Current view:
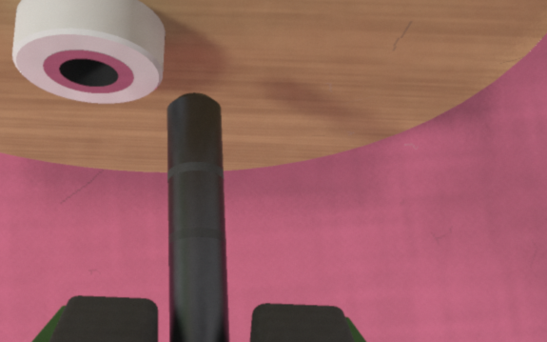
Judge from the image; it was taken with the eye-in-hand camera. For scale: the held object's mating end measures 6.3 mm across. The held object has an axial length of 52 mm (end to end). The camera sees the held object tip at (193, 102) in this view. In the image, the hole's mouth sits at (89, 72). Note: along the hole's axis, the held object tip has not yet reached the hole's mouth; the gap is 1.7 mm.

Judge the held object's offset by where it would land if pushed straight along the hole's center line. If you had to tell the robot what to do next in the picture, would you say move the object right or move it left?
I'd say move it left.
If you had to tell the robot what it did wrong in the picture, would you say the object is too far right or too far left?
I'd say it's too far right.
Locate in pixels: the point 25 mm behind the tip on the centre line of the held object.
(198, 313)
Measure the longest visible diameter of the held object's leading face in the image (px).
37 px
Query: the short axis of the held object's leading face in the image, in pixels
20 px
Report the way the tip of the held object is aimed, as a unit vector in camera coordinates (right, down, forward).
[-0.02, -0.97, 0.25]
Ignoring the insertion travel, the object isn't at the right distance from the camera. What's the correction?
Bring it closer to the camera.
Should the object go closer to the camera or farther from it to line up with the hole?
Closer
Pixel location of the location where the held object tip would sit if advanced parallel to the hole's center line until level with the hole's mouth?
(194, 89)
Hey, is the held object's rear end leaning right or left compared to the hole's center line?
right
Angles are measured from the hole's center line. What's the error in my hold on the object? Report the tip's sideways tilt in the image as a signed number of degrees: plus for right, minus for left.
-3°
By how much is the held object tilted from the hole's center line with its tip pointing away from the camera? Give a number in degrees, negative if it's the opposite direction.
6
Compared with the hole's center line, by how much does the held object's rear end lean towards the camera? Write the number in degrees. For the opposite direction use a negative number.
6
